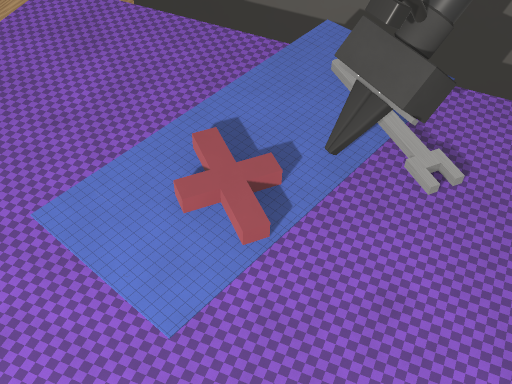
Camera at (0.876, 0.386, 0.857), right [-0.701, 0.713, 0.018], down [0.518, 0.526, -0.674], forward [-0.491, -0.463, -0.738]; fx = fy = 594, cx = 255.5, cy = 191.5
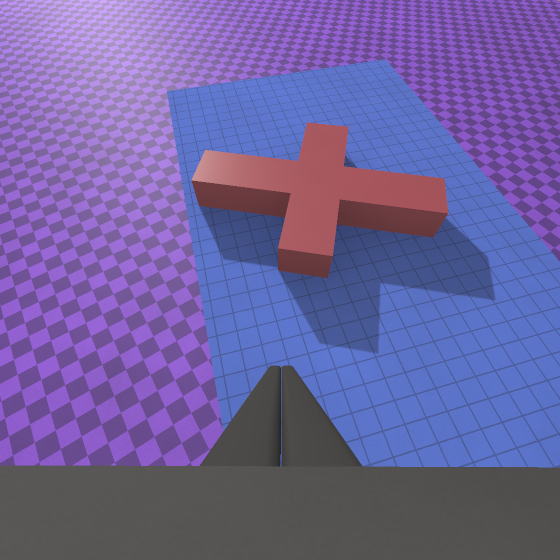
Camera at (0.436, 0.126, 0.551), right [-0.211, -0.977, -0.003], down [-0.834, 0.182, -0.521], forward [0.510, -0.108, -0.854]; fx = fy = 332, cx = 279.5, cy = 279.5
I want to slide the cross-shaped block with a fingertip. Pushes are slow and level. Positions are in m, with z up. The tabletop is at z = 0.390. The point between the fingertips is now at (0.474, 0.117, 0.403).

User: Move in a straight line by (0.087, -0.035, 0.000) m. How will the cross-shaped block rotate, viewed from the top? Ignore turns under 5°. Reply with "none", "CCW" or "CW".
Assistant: none

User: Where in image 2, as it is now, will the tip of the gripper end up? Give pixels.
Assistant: (307, 219)

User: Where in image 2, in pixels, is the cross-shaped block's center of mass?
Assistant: (316, 192)

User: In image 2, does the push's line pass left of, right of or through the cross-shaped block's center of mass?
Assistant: Through it

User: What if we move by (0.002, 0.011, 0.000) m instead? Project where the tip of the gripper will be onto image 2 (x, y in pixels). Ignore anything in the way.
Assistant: (255, 379)
